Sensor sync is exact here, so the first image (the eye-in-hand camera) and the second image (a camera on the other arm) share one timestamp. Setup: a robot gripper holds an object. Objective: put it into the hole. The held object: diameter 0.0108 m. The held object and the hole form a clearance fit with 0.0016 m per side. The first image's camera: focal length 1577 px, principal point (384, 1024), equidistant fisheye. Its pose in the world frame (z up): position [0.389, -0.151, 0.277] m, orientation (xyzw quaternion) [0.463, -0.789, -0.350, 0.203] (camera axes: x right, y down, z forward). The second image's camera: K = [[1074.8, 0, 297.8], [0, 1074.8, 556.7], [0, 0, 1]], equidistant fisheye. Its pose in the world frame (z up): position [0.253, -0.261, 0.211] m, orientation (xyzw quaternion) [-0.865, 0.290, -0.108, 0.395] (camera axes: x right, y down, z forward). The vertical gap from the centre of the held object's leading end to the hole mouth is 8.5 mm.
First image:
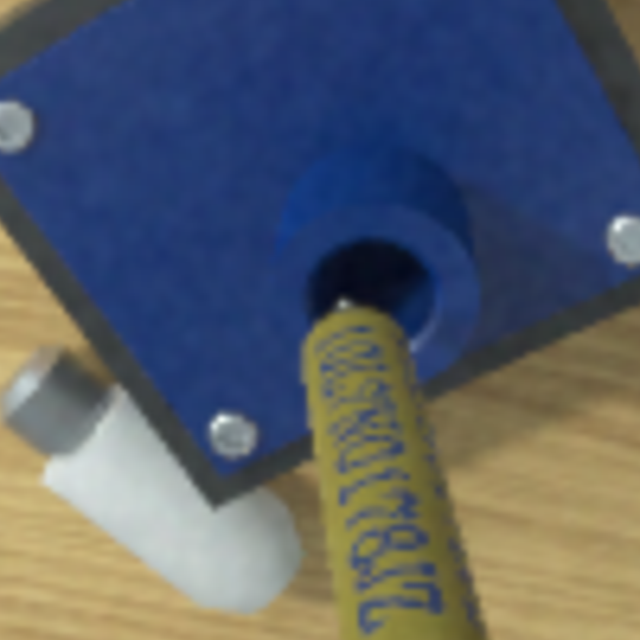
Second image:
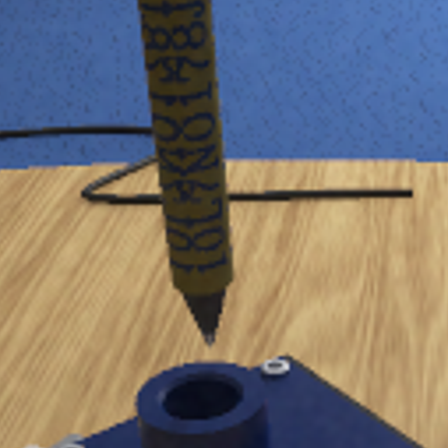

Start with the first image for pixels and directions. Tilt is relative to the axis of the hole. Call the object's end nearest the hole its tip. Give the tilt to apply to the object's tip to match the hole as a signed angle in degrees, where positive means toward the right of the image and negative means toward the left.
+6°

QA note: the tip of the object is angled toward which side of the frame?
Left

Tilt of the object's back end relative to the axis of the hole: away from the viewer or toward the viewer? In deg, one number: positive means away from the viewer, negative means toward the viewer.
0

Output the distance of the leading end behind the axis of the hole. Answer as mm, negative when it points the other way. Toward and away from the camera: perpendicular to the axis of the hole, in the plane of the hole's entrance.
-2.6

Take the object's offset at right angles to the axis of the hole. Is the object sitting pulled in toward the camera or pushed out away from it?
Pulled in toward the camera, 2.6 mm.

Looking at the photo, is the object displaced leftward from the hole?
Yes

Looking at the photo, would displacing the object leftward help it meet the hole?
No
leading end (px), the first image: (345, 305)
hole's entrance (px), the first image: (373, 300)
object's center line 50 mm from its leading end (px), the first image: (392, 531)
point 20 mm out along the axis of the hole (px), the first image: (371, 369)
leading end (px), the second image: (210, 345)
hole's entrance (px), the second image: (200, 395)
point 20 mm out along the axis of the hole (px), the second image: (189, 298)
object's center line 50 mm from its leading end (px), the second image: (182, 85)
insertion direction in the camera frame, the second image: [0.04, 0.75, 0.67]
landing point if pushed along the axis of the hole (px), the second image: (214, 385)
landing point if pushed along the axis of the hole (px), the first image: (347, 278)
